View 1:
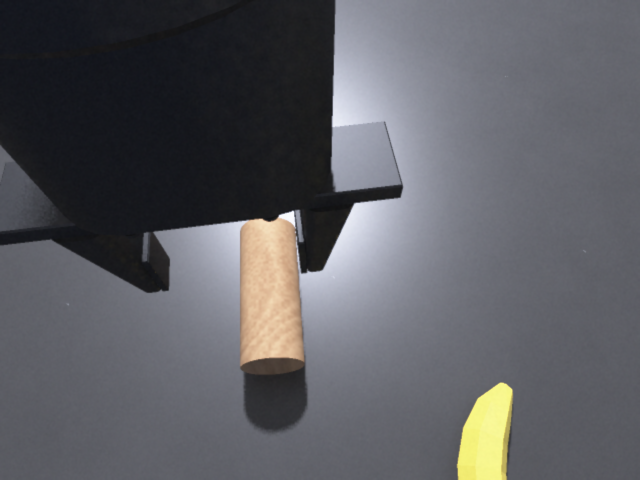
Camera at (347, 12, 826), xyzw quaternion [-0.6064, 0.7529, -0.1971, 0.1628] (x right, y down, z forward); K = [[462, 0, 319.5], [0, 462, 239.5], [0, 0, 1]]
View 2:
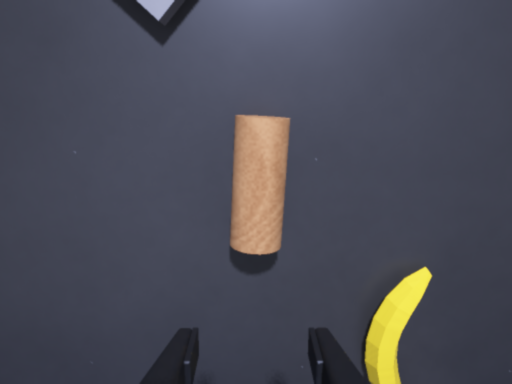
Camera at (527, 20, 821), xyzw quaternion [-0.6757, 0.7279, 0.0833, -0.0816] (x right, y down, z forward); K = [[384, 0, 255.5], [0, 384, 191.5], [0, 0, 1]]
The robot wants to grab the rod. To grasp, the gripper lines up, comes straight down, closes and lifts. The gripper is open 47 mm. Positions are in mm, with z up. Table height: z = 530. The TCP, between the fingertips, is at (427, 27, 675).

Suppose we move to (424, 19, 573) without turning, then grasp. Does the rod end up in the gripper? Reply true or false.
false

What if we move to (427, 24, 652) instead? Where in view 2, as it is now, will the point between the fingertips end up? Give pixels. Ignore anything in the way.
(259, 312)
